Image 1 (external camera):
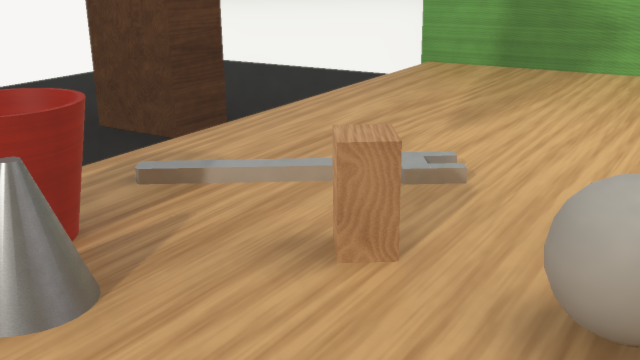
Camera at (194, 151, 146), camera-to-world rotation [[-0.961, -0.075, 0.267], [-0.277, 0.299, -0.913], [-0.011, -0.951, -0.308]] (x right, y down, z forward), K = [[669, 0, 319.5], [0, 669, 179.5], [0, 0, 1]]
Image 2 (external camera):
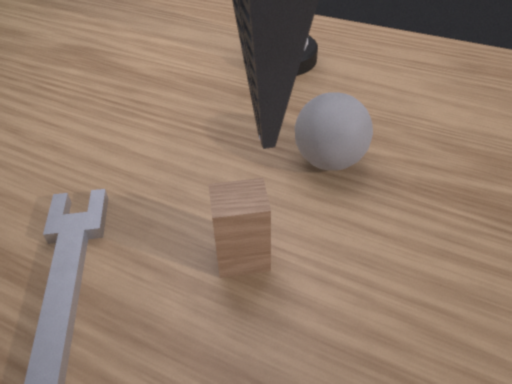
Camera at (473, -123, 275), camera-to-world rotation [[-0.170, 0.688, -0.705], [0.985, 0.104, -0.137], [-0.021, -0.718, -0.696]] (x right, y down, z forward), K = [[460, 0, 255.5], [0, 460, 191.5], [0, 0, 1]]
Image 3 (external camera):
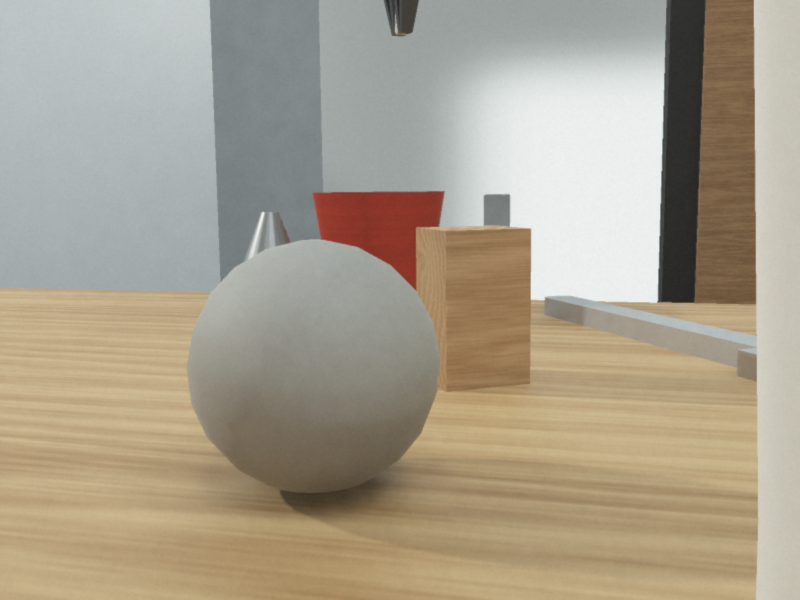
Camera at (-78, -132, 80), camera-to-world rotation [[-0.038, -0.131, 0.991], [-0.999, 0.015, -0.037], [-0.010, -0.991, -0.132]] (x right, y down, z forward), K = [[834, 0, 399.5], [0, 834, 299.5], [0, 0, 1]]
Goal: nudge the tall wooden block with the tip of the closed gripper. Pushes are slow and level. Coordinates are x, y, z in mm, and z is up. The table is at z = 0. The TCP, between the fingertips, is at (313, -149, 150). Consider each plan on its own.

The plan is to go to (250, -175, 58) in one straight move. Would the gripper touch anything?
Yes

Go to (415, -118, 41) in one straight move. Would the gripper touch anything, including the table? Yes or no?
Yes
